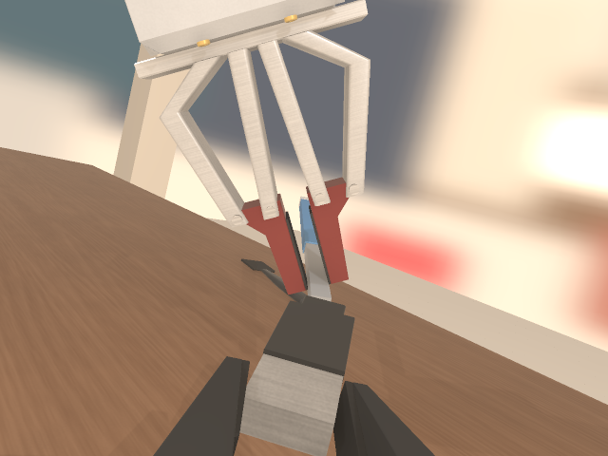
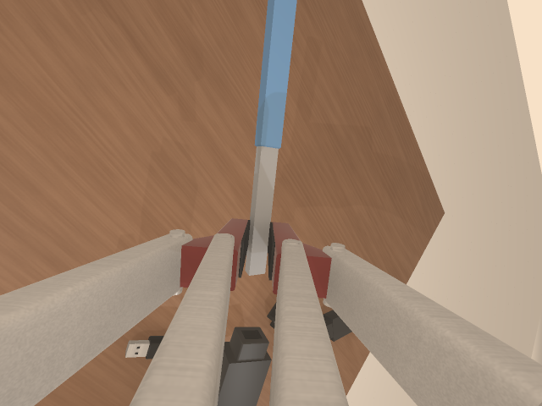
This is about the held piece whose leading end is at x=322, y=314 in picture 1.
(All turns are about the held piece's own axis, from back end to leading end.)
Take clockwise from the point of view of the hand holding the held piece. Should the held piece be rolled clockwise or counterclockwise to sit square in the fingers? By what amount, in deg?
5° clockwise
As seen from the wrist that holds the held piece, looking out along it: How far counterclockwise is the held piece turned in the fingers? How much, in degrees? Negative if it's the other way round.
5
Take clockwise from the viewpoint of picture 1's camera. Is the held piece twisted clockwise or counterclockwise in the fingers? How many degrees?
5° counterclockwise
